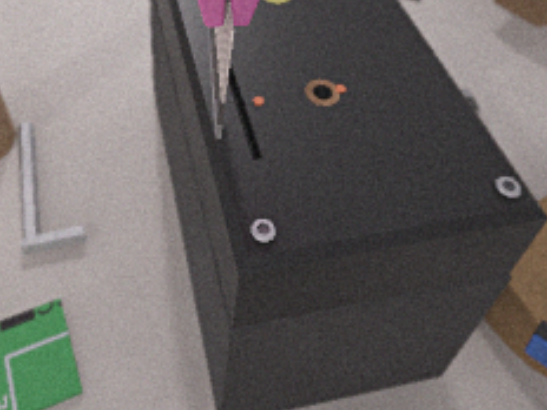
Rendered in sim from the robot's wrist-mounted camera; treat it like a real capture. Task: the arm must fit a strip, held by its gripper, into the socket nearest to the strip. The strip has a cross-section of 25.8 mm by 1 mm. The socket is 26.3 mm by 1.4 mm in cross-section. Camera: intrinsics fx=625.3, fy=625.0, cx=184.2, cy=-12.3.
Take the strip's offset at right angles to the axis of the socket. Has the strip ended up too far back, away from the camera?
No
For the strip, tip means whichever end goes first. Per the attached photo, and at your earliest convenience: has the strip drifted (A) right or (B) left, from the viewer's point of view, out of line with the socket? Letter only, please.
B
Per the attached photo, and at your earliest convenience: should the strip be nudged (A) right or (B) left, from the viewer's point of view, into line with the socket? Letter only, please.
A
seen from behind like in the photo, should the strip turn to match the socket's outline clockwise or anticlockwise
anticlockwise
